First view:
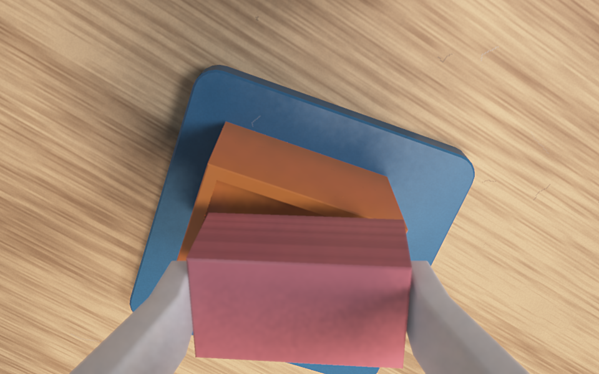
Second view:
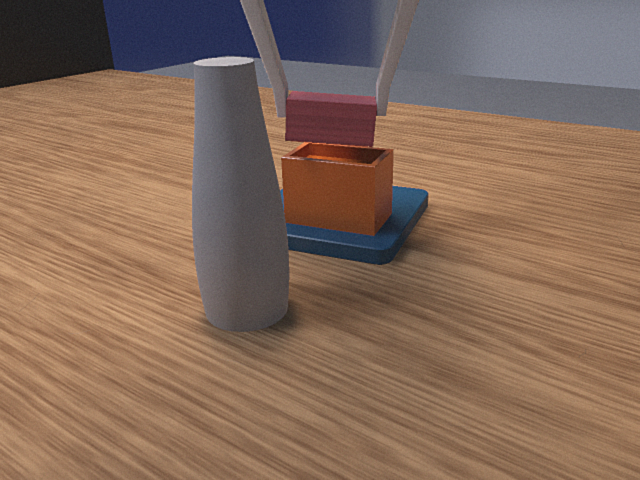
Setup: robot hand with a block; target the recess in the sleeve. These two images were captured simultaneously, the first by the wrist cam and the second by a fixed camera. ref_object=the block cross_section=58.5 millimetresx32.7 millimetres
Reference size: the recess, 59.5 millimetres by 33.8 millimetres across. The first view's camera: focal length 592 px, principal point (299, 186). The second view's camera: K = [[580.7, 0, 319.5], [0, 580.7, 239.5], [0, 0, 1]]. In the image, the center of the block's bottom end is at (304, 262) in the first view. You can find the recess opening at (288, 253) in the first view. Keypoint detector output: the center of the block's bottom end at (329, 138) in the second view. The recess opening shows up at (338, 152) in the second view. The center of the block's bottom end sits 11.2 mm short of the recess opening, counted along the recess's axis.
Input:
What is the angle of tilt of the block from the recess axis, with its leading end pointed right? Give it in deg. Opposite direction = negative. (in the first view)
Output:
5
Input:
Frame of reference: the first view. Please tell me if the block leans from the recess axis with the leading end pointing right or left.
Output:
Right
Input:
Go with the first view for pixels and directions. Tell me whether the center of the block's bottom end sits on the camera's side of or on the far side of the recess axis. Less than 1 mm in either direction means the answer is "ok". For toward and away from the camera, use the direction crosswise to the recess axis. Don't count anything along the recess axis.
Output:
Camera's side
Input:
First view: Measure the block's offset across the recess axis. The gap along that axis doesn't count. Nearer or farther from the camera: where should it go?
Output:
farther
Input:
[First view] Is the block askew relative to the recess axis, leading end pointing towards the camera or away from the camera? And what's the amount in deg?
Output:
Towards, 3°
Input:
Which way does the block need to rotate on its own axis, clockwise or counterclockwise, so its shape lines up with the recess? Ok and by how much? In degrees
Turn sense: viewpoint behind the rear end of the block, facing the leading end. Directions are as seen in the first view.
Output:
Clockwise, 20°
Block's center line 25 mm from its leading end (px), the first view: (298, 310)
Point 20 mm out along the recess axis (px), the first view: (287, 284)
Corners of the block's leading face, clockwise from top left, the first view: (211, 213), (401, 220), (394, 308), (217, 300)
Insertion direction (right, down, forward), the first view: [0.00, -0.37, 0.93]
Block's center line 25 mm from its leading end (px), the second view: (332, 101)
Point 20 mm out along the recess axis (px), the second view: (337, 124)
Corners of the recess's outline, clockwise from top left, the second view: (289, 155), (308, 142), (386, 150), (371, 164)
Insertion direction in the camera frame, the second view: [0.03, 0.90, 0.43]
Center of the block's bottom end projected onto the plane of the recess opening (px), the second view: (330, 154)
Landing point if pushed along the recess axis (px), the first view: (304, 245)
